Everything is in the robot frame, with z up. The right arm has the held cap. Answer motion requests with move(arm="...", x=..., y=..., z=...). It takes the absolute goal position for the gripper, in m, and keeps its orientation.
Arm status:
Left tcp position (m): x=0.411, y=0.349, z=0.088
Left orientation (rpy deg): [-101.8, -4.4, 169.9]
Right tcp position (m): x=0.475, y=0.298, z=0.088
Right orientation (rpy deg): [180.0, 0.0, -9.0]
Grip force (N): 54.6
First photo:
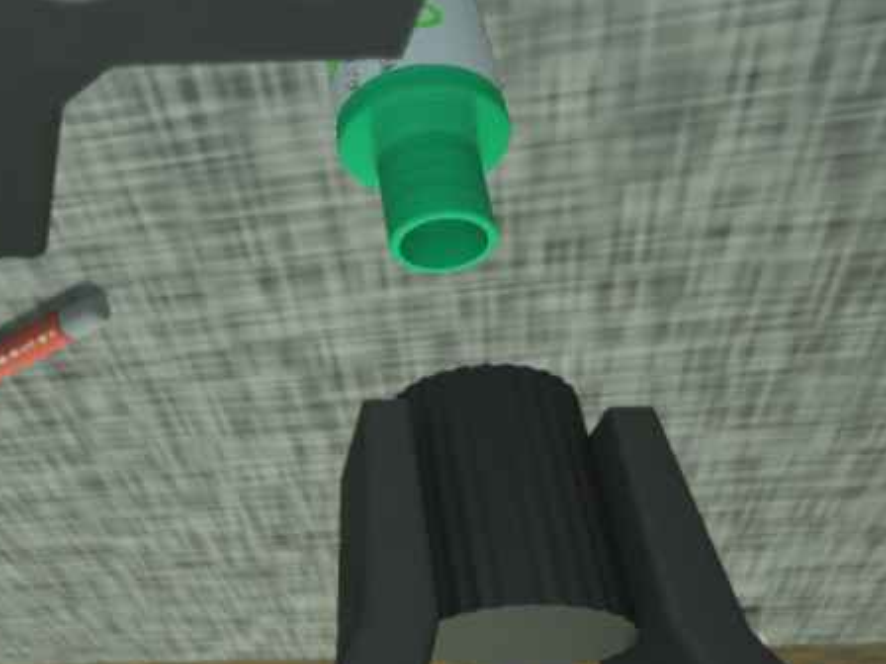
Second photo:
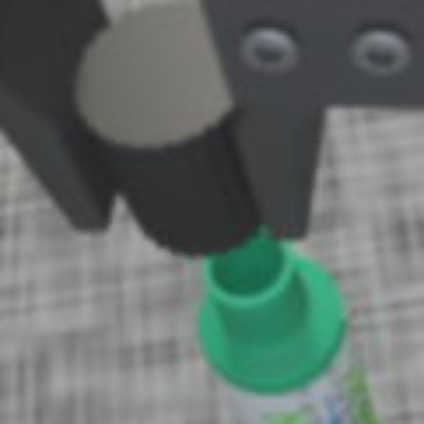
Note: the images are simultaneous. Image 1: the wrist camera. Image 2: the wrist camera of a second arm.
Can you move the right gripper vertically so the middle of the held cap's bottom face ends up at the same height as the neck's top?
move(arm="right", x=0.475, y=0.298, z=0.068)
